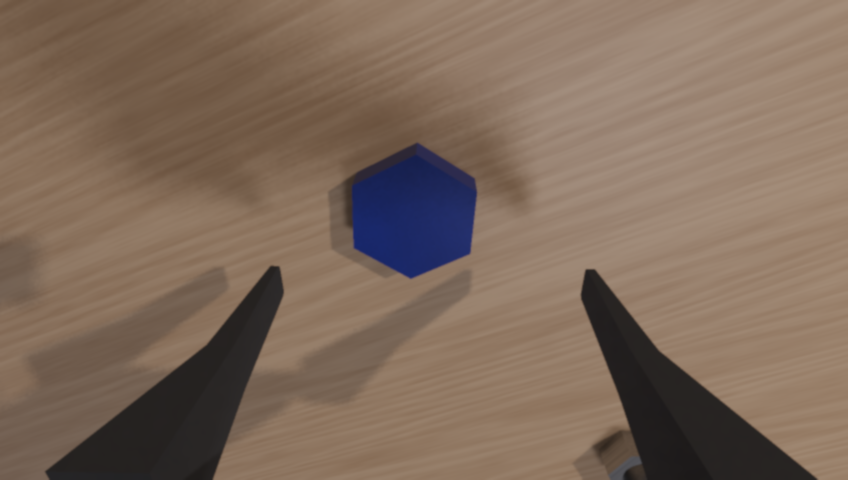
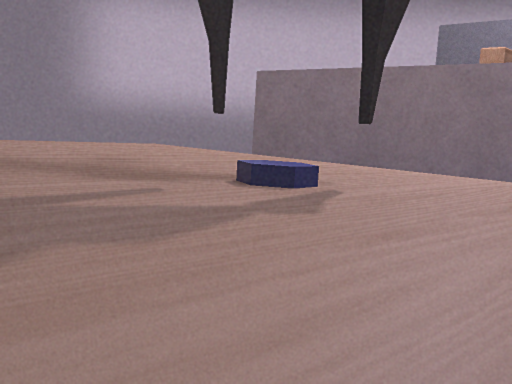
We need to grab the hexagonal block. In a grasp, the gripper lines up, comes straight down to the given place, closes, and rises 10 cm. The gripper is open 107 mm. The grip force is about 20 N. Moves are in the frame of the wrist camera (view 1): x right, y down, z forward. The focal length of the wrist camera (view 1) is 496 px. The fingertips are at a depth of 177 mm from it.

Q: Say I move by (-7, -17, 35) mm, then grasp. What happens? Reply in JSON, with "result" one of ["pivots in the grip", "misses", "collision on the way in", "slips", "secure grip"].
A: {"result": "secure grip"}

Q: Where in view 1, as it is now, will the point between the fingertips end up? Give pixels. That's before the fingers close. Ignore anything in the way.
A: (413, 234)

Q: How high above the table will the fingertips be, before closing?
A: 6 mm
